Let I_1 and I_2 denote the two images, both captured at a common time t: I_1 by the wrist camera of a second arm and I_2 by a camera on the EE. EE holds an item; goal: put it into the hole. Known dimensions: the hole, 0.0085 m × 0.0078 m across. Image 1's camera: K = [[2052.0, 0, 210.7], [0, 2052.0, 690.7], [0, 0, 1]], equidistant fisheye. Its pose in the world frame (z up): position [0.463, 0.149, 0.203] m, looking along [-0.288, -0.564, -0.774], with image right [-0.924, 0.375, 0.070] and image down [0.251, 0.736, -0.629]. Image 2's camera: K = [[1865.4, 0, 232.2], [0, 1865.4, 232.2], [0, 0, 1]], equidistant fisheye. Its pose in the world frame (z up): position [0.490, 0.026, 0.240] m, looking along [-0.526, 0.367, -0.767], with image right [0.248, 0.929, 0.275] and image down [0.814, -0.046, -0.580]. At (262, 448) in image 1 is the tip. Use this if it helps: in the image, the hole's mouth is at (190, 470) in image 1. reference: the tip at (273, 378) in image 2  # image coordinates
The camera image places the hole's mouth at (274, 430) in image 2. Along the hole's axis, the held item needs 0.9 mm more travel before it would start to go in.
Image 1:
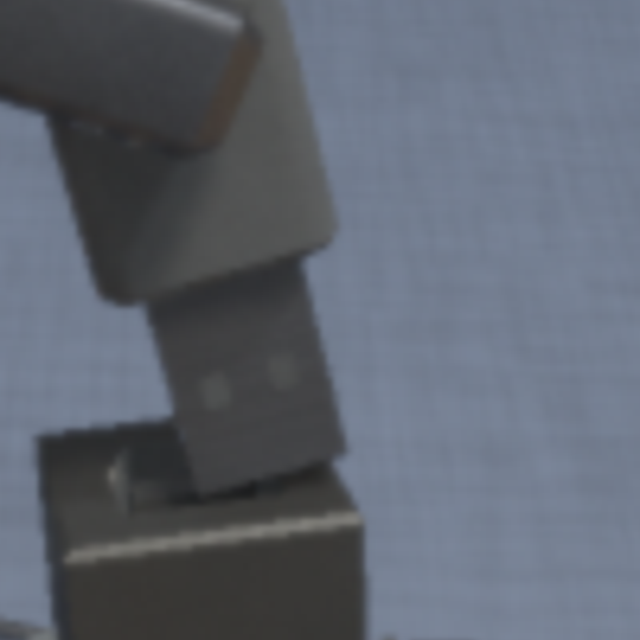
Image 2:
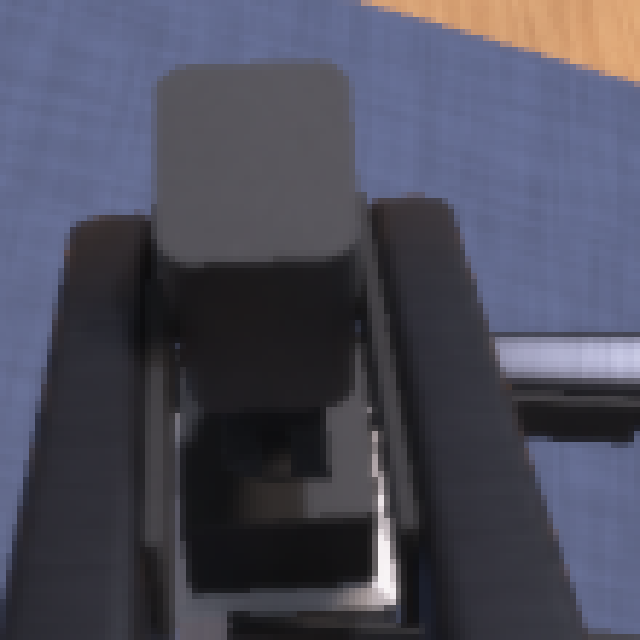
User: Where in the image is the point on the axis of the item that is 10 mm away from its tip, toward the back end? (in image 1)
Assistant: (217, 279)
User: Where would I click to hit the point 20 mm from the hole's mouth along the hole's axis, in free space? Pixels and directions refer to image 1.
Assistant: (168, 106)
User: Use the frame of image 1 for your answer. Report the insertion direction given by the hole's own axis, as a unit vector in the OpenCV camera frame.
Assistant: [0.05, 0.84, 0.55]
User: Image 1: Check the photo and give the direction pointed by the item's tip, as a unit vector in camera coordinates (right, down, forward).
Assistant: [0.24, 0.80, 0.55]
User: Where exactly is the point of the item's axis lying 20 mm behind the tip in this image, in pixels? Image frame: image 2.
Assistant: (265, 287)
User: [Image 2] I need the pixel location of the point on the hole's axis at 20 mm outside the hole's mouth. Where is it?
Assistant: (266, 292)
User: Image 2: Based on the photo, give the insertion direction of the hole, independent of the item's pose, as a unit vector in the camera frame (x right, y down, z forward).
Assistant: [0.05, 0.54, 0.84]
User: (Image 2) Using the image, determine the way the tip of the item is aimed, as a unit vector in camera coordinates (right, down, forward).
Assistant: [0.05, 0.37, 0.93]
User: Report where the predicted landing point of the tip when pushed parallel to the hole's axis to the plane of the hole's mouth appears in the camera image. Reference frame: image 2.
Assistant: (273, 384)
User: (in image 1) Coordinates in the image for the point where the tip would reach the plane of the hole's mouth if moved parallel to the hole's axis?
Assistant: (263, 463)
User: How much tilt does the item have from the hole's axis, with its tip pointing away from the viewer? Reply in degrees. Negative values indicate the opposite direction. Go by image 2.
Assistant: 10.9
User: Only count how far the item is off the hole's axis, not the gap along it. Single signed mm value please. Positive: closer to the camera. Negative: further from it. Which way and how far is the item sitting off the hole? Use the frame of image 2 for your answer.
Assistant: -4
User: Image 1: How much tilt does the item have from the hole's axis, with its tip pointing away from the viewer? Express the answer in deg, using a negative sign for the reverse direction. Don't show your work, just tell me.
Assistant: 1.2
